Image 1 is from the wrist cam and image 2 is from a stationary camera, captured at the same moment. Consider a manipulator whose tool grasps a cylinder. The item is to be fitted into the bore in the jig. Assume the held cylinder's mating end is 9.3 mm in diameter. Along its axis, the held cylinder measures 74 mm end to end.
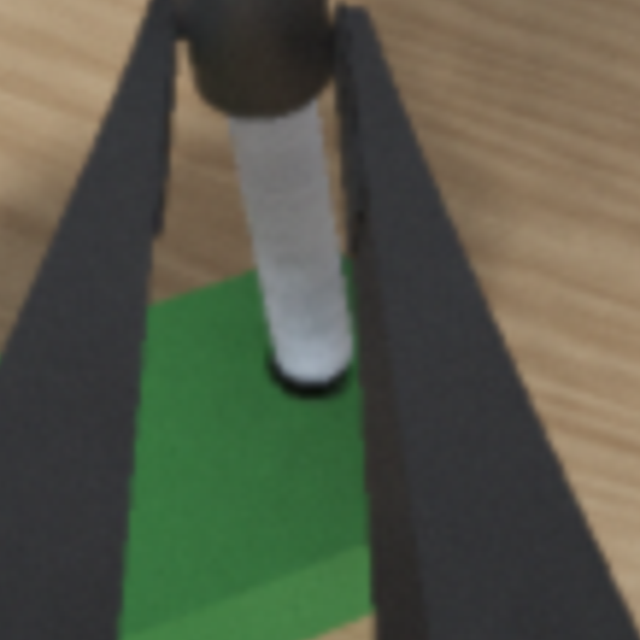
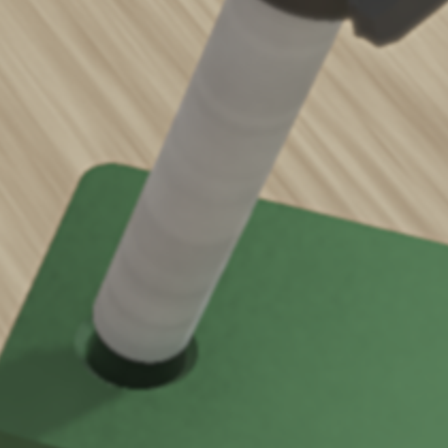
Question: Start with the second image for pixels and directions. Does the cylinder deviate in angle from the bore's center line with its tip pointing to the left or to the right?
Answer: left
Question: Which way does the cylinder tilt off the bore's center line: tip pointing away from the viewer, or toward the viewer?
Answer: away
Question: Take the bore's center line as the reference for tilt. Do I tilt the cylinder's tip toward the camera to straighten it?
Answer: Yes.
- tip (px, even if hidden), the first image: (314, 351)
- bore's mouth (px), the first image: (311, 362)
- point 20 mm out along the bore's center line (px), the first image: (335, 280)
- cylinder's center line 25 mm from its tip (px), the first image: (293, 233)
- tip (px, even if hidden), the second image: (140, 323)
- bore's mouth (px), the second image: (136, 346)
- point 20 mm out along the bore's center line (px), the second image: (162, 188)
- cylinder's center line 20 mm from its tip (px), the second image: (197, 199)
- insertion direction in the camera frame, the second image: [0.04, 0.67, 0.75]
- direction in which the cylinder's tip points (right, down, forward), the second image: [-0.07, 0.49, 0.87]
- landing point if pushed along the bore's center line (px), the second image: (136, 346)
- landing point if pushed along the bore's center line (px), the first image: (311, 363)
